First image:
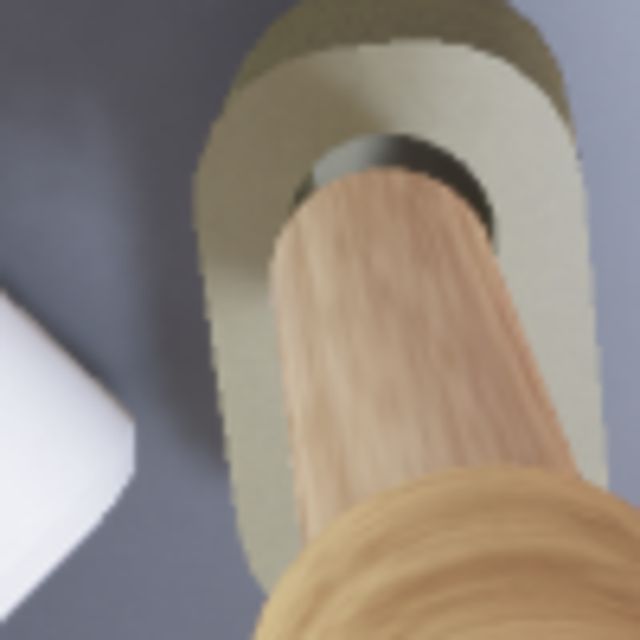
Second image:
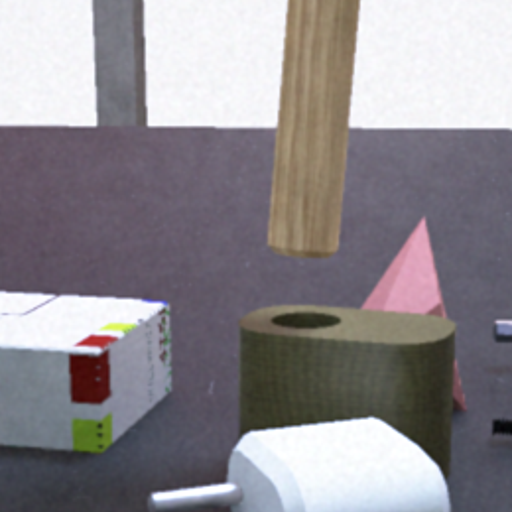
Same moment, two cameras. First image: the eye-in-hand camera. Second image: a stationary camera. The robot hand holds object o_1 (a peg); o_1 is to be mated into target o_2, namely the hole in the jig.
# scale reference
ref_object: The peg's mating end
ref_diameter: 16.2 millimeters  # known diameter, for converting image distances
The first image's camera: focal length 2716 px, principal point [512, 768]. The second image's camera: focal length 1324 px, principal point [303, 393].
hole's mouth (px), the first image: [391, 240]
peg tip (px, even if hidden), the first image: [382, 273]
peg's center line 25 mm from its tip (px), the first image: [409, 381]
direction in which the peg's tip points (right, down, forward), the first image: [-0.11, -0.44, 0.89]
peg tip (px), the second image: [301, 254]
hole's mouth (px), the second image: [305, 320]
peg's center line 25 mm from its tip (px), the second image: [311, 143]
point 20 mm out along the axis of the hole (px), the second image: [306, 234]
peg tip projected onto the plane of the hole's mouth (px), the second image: [301, 320]
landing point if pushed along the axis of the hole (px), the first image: [388, 227]

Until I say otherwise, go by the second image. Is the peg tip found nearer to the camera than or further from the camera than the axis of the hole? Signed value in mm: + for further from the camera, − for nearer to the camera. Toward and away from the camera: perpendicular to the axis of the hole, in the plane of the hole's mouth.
0

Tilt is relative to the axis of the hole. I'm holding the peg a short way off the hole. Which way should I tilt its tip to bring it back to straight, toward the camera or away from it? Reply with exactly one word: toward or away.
away

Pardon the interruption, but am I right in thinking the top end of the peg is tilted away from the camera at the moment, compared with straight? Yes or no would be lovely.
Yes

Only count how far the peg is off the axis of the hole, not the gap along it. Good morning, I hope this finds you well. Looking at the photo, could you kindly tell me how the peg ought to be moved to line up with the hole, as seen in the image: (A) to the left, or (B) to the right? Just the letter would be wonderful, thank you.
B

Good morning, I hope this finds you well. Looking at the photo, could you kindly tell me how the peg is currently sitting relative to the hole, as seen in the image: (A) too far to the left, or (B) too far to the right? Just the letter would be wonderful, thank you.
A

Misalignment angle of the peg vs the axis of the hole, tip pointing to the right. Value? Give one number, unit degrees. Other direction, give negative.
-5

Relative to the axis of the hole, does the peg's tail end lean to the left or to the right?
right

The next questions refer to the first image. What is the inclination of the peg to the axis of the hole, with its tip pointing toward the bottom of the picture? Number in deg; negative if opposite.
-3

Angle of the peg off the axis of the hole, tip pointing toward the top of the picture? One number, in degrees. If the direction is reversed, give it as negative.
3

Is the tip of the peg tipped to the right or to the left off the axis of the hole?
left
